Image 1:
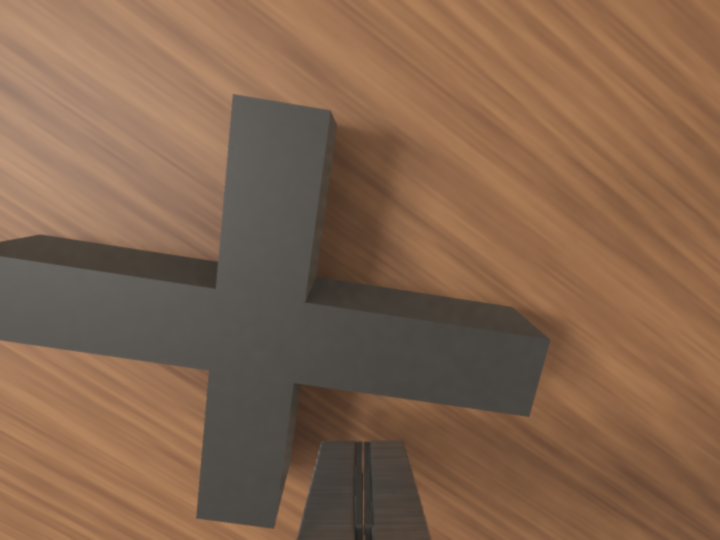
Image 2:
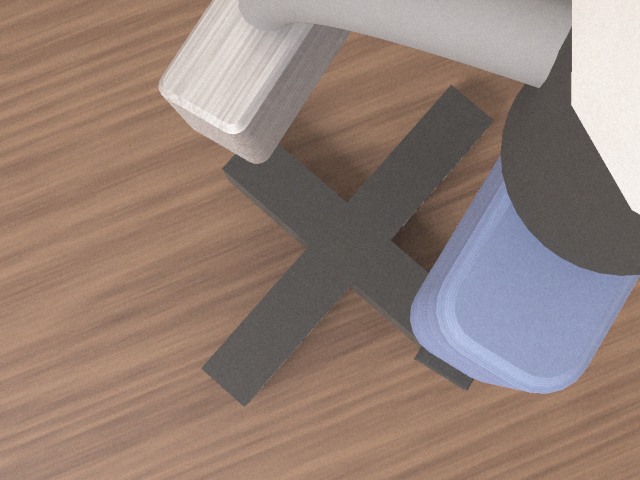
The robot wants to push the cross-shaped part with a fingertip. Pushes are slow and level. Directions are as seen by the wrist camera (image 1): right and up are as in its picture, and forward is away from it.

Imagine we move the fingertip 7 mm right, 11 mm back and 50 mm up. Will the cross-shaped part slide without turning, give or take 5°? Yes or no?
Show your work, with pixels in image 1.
The push goes from (363, 470) to (397, 262).
In image 1, it goes mostly up.
The center of mass is at (267, 319). Projected to the push's height, it's at (261, 328).
The push's line passes right of the center of mass.
Pushing up, right of the center of mass, turns it counterclockwise.
Answer: No
